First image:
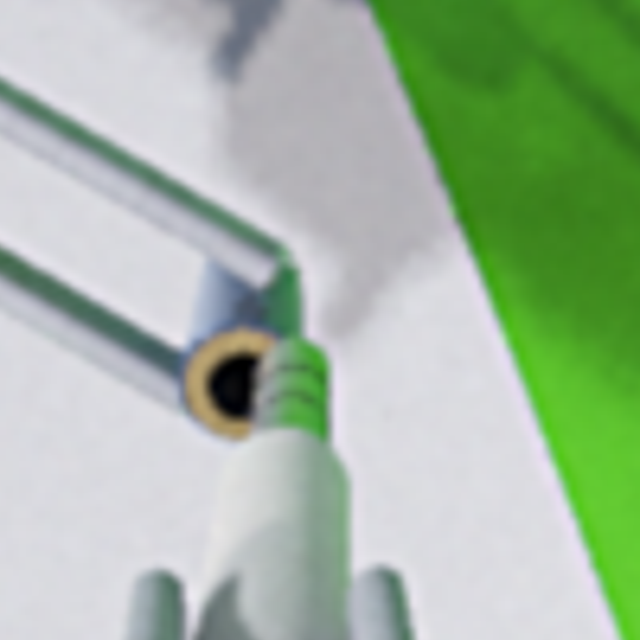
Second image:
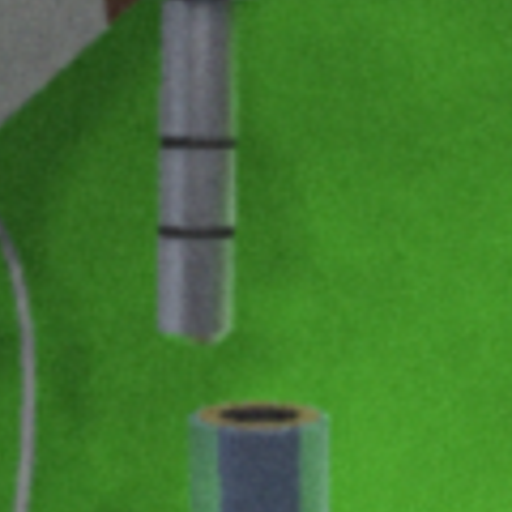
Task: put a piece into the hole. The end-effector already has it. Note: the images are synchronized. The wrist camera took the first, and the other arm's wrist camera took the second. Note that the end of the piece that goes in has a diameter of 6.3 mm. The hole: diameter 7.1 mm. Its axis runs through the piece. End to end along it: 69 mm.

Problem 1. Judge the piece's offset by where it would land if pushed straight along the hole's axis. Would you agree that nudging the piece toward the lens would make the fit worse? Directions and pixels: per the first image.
Yes
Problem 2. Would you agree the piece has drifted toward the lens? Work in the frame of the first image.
Yes
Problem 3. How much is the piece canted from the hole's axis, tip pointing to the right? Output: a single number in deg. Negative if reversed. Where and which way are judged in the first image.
+1.7
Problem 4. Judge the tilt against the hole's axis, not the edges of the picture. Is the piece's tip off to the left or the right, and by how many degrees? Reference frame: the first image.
The right, 1.7°
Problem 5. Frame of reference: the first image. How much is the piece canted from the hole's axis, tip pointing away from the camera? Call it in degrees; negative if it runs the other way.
-0.7
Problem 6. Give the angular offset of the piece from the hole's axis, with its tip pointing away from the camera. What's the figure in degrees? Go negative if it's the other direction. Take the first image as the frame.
-0.7
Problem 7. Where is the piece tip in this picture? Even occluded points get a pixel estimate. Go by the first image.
[297, 368]
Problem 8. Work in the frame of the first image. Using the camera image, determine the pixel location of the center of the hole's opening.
[243, 386]
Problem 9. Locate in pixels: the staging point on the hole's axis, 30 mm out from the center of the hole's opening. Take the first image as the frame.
[233, 502]
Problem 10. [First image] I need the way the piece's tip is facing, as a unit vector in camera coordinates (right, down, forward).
[0.04, -0.41, 0.91]
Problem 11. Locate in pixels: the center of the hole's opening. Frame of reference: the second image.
[259, 414]
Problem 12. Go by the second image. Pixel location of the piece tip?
[194, 339]
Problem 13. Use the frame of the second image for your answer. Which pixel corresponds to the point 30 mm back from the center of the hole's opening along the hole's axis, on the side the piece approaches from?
[259, 61]
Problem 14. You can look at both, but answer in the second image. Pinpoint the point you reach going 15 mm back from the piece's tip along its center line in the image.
[197, 166]
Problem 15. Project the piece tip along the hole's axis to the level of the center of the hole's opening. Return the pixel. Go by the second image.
[195, 409]
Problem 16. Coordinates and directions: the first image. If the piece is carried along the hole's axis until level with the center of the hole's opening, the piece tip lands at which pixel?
[297, 349]
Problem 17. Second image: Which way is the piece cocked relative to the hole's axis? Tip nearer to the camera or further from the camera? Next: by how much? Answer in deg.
1.2 degrees further
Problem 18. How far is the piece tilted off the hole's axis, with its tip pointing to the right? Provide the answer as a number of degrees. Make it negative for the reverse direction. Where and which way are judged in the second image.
-1.4
